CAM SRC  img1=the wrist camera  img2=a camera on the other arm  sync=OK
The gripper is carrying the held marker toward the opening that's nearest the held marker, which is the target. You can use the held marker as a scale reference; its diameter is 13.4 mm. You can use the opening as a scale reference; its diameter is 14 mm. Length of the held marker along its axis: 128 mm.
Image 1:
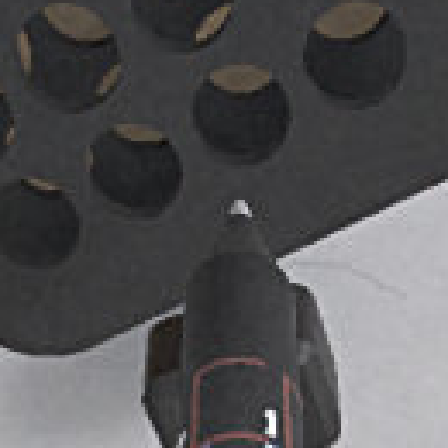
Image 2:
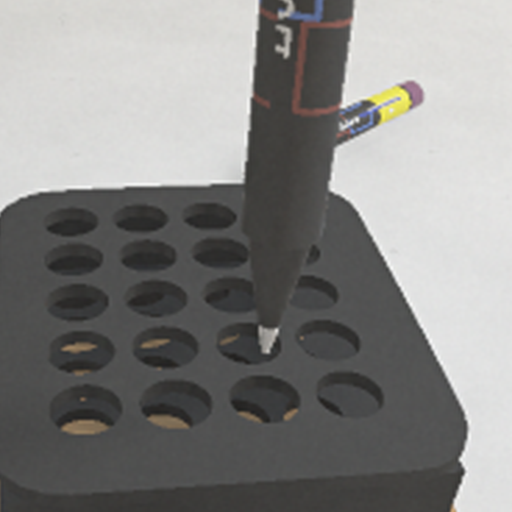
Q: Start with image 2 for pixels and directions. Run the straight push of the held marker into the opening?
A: Not yet. Shift the held marker 1.1 mm to the right and 4.8 mm further from the camera. Then guide it straight in.
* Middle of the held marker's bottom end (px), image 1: (239,204)
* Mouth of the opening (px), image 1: (240,117)
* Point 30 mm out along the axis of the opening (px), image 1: (240,223)
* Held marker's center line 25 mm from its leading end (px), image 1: (239,300)
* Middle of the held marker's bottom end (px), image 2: (265,351)
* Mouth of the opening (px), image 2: (264,398)
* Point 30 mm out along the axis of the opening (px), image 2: (282,268)
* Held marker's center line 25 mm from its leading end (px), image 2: (280,230)
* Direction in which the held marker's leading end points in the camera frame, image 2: [-0.02, 0.70, 0.71]
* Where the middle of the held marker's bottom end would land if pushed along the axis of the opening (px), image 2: (257,414)
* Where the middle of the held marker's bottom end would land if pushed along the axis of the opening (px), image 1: (239,152)
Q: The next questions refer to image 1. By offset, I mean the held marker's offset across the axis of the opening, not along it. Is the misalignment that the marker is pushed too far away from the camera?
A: Yes
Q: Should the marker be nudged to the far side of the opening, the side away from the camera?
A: No
